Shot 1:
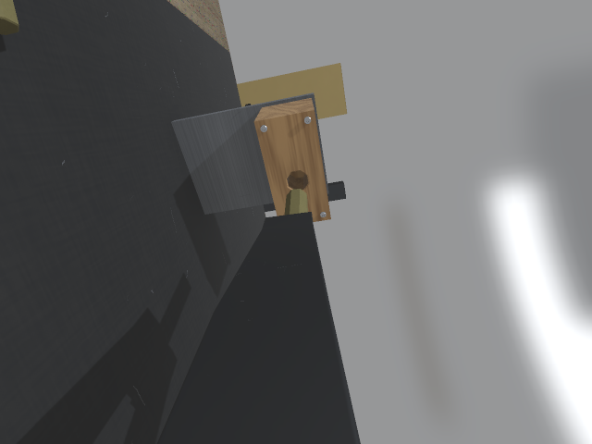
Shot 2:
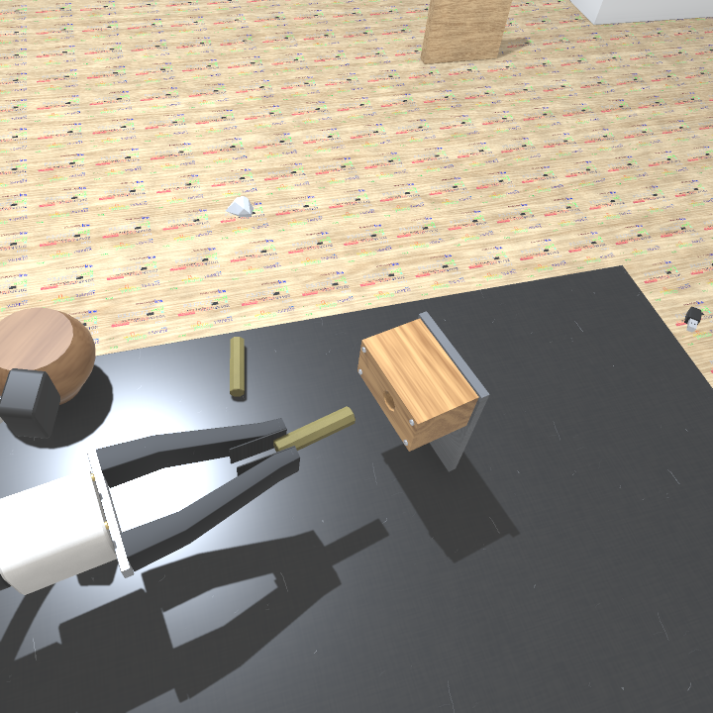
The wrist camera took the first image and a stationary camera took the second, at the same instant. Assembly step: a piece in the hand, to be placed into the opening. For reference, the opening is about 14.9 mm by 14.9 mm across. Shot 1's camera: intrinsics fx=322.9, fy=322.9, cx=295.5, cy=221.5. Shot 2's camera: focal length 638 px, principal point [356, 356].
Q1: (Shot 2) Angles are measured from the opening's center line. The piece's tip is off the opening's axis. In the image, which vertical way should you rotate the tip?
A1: Down
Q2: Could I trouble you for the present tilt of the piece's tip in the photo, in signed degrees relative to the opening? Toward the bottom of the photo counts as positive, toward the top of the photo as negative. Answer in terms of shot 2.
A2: -2°
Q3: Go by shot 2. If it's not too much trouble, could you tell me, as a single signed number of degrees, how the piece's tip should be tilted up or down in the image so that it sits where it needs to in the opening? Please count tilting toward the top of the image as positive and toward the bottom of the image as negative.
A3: -2°
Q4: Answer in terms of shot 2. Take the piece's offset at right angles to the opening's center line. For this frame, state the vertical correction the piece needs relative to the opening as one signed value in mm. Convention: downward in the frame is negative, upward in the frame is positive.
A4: -1.3 mm
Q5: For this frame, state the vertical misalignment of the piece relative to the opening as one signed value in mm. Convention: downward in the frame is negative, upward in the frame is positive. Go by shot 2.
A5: +1.3 mm
